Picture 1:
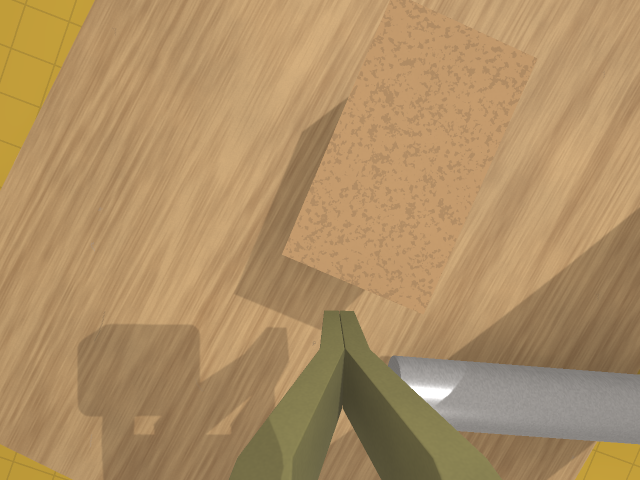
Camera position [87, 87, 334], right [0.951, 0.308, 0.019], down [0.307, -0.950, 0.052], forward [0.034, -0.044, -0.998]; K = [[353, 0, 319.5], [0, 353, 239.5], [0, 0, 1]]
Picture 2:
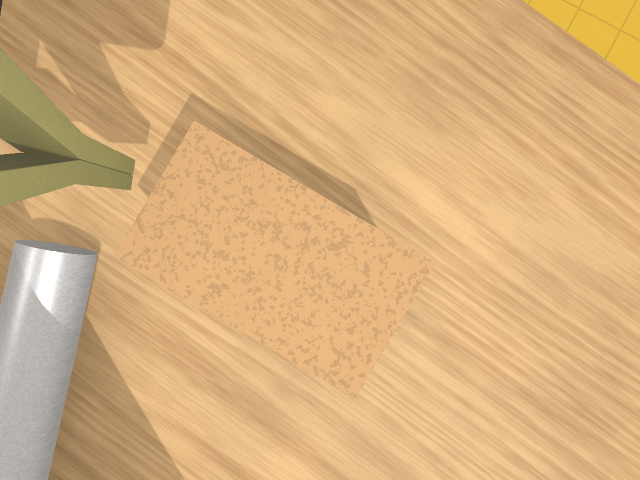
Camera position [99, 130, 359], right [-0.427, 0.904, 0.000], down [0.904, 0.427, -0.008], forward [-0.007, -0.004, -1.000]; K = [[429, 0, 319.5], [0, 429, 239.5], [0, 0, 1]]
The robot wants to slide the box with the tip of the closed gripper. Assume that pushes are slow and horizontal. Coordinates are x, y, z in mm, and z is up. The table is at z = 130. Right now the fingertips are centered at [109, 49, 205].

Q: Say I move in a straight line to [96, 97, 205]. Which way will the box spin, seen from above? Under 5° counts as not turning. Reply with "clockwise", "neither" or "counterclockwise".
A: clockwise

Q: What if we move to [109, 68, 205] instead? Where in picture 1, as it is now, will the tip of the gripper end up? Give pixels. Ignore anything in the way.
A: [354, 289]

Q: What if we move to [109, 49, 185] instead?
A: [334, 321]

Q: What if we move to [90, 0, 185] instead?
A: [258, 414]

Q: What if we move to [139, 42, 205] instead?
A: [409, 377]

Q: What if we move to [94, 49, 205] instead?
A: [301, 325]

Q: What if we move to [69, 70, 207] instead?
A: [252, 251]
